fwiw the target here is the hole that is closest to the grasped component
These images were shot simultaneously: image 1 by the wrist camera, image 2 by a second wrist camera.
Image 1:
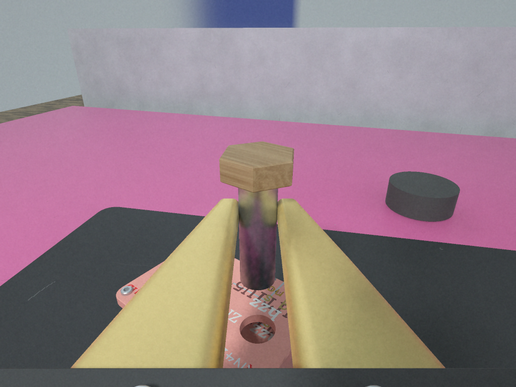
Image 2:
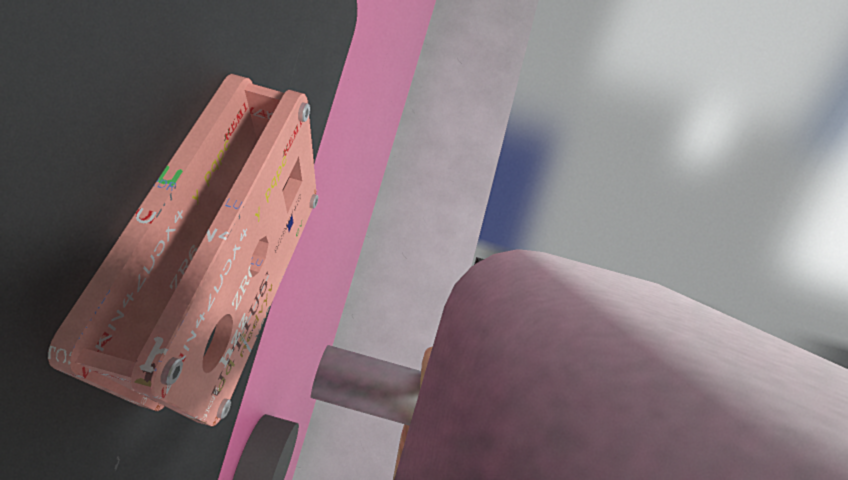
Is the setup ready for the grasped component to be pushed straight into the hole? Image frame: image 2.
Yes. It's lined up and straight, so slide it straight in.
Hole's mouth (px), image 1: (257, 328)
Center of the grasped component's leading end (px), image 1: (257, 278)
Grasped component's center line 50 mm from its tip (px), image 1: (258, 162)
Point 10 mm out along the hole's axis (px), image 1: (257, 311)
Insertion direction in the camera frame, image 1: [0.00, 0.90, 0.44]
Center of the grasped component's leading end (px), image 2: (320, 371)
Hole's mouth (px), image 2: (218, 343)
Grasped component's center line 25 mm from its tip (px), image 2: (410, 396)
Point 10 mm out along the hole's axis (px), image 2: (254, 353)
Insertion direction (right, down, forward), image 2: [-0.96, -0.27, 0.00]
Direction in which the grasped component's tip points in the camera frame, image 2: [-0.96, -0.27, 0.00]
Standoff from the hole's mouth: 28.1 mm
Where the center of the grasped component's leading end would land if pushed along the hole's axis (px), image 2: (218, 342)
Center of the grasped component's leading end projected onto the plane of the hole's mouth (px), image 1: (257, 328)
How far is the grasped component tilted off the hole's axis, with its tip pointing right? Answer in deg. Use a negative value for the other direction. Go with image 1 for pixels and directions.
0
